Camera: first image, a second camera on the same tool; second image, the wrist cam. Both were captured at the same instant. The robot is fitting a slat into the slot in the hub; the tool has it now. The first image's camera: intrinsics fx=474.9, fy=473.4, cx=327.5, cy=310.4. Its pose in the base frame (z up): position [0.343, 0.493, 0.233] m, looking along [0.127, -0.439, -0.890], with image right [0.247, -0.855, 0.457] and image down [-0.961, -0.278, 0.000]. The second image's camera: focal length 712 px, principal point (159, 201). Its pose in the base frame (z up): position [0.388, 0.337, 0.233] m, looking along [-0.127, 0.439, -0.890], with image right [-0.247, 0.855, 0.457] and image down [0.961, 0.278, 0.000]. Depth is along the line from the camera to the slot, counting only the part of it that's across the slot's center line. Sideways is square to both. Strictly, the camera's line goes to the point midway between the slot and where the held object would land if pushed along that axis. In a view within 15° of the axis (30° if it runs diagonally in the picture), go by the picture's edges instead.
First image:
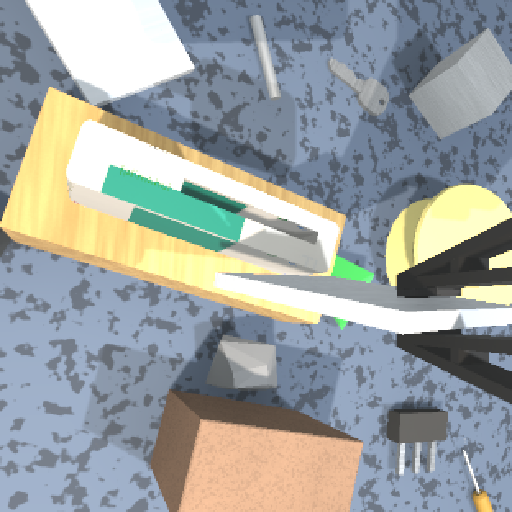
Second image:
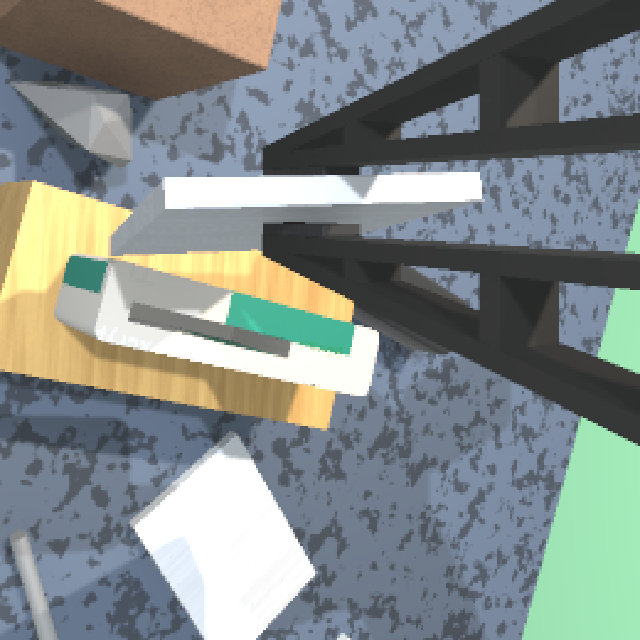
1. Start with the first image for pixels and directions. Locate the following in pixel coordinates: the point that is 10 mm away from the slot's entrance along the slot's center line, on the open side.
(263, 208)
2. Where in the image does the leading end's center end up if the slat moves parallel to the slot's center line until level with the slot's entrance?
(271, 282)
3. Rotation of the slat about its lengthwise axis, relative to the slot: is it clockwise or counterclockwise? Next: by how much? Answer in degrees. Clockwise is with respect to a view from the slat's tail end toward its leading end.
Counterclockwise, 16.1°
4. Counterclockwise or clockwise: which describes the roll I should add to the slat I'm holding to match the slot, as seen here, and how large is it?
Clockwise, 16.1°.
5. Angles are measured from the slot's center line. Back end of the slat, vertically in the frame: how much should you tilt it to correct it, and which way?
15.0°, up
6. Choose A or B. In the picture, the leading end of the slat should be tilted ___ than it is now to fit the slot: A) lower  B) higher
A
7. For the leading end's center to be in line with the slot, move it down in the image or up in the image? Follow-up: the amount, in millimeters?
Up, 26 mm
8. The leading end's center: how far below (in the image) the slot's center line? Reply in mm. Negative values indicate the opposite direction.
+26
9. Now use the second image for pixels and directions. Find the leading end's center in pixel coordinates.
(210, 242)
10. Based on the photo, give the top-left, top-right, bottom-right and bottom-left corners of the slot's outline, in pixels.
(132, 301), (292, 341), (288, 358), (127, 321)
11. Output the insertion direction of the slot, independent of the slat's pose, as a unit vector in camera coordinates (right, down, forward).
[-0.46, 0.00, 0.89]
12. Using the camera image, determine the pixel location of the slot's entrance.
(214, 331)
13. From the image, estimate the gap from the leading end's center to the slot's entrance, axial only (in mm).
9 mm
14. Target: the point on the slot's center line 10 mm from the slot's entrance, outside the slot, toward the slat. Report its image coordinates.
(234, 337)
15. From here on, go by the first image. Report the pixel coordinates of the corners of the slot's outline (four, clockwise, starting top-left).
(184, 178), (318, 232), (315, 245), (179, 192)
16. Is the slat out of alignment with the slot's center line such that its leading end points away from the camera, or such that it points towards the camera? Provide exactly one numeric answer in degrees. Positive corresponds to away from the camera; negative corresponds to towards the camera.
-12.2
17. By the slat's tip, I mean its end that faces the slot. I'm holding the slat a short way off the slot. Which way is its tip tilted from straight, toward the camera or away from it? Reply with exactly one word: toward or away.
toward
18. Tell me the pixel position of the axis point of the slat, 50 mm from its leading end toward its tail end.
(385, 301)
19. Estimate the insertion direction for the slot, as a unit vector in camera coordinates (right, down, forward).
[-0.46, 0.00, 0.89]
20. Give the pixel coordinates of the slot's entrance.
(254, 213)
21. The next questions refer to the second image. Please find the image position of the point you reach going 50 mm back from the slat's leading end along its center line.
(273, 215)
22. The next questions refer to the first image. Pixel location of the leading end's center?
(280, 281)
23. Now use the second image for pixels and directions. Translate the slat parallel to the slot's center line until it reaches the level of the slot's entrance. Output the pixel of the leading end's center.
(193, 241)
